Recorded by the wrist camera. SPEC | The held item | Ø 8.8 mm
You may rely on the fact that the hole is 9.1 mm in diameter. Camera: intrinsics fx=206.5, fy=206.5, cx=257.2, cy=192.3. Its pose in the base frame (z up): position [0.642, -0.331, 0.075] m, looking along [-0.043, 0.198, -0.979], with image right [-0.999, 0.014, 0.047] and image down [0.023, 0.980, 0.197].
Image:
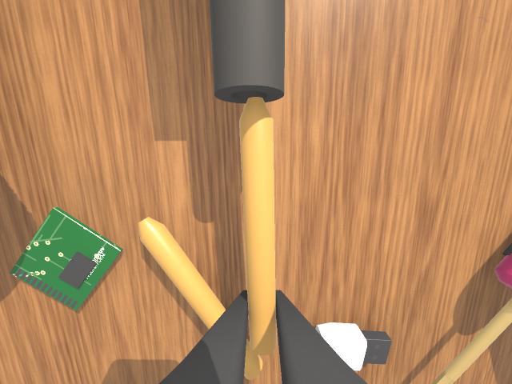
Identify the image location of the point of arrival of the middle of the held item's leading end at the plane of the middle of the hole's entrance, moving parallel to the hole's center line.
(255, 97)
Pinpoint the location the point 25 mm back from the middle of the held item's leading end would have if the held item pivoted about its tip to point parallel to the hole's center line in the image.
(256, 194)
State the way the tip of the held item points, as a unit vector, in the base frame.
[0.02, -1.00, 0.02]
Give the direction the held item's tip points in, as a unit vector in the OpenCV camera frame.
[-0.03, -0.98, -0.21]
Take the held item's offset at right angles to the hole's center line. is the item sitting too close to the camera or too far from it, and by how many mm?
too far from the camera, 1.9 mm
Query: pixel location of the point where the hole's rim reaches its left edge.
(230, 96)
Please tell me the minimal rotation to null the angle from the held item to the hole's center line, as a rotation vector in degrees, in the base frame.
[1, 0, -1]
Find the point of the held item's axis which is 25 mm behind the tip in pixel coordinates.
(258, 194)
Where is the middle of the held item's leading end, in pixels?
(255, 98)
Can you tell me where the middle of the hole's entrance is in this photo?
(249, 95)
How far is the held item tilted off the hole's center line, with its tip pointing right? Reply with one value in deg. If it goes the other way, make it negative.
-1
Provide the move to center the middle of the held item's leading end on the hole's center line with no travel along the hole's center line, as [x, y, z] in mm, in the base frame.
[1.5, 0.0, 1.9]
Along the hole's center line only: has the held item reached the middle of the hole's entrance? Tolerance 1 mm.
Yes
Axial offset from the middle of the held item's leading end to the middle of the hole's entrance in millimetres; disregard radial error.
0.2 mm
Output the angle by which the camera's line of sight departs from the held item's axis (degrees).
78
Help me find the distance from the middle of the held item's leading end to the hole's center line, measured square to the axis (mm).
2.4
